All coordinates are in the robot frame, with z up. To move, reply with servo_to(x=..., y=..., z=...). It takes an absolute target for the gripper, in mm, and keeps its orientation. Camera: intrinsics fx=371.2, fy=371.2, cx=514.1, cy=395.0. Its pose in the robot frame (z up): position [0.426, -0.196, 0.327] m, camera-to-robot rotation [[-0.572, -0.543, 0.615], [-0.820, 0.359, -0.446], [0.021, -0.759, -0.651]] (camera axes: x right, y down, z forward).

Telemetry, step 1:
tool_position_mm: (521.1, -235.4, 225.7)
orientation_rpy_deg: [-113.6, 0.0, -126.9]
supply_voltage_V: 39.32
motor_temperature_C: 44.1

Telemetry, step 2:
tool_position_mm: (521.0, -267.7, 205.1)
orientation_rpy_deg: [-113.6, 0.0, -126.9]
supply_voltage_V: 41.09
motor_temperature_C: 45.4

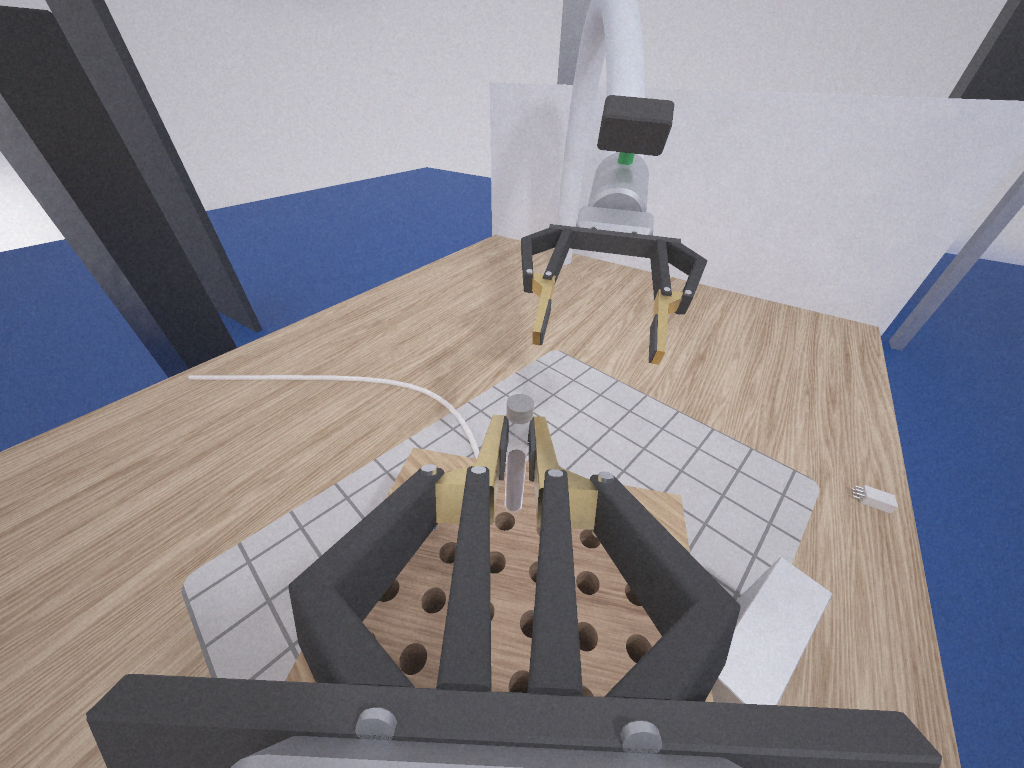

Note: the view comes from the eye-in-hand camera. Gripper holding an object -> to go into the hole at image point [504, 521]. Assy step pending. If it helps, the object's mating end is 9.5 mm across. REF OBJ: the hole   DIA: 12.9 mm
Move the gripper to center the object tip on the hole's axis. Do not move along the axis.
servo_to(x=532.2, y=-269.9, z=205.1)
